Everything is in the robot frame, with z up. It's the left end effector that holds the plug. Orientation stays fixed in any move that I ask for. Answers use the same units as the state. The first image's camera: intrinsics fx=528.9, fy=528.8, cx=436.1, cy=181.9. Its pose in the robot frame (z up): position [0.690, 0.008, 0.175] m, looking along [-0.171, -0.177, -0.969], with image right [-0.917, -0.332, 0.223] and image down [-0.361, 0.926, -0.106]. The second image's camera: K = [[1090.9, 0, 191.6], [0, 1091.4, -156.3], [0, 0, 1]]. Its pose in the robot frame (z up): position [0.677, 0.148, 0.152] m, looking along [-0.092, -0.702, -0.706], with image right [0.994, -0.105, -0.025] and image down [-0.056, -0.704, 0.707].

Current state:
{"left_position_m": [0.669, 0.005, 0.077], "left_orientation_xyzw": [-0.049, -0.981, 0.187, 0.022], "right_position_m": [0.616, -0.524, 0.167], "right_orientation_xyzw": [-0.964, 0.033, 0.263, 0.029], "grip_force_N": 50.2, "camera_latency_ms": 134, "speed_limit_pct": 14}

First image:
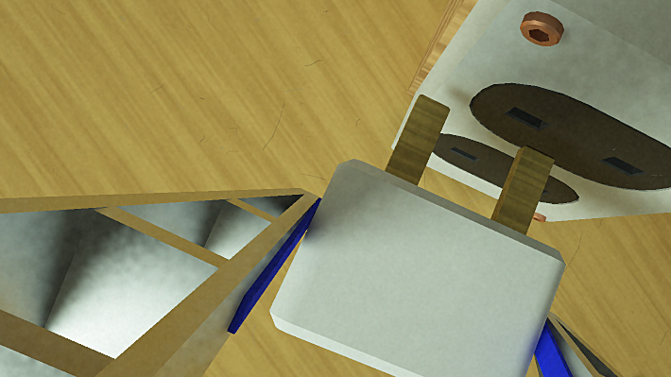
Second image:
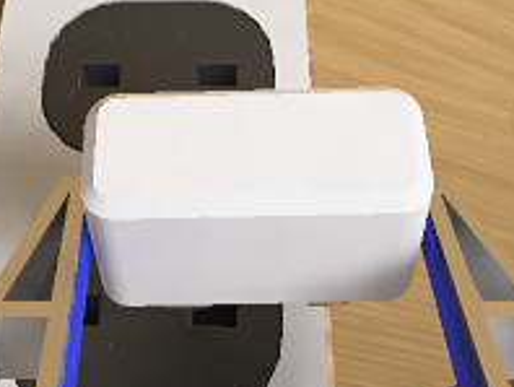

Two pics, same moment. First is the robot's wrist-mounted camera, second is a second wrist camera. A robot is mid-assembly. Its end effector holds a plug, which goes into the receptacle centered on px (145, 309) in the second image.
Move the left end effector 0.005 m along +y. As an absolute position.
[0.669, 0.010, 0.077]
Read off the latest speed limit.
14%
